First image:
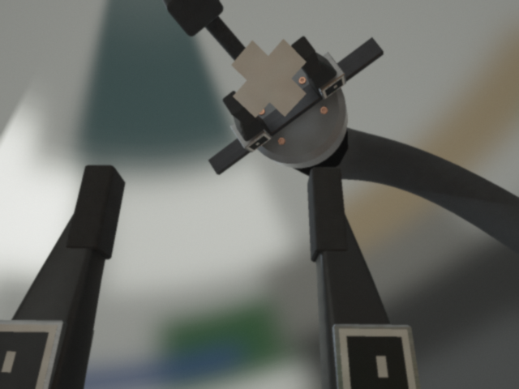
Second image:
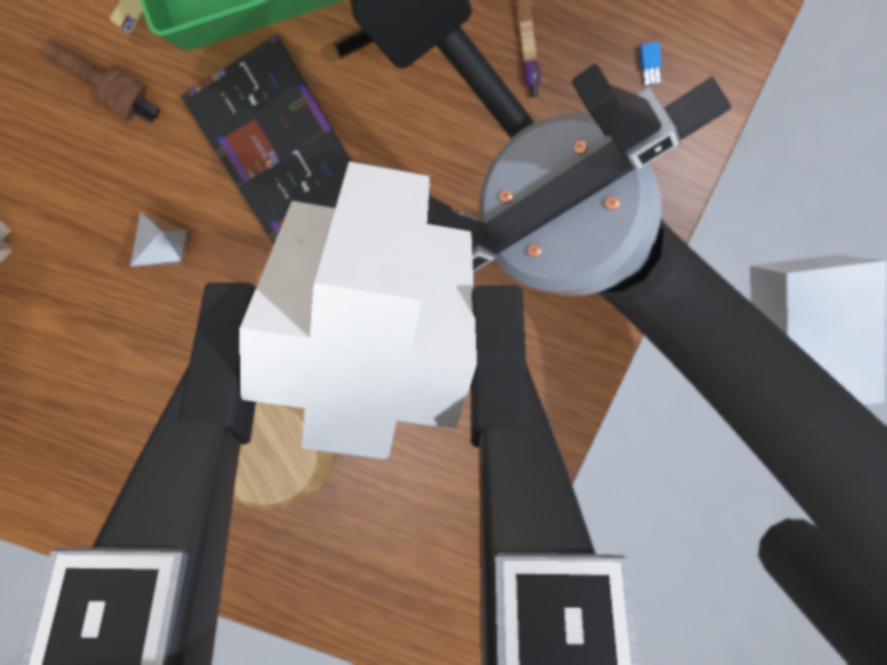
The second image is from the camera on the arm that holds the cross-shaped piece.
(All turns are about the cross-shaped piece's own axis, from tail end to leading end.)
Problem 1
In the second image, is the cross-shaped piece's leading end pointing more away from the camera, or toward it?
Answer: Away

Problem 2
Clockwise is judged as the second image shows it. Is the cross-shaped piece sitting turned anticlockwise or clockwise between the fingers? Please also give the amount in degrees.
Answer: 11 deg clockwise

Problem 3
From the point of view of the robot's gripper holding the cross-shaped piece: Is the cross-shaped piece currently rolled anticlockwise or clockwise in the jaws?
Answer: Clockwise

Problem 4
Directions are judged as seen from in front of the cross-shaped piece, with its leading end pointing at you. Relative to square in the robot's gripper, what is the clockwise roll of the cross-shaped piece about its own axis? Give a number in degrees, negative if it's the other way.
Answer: -11
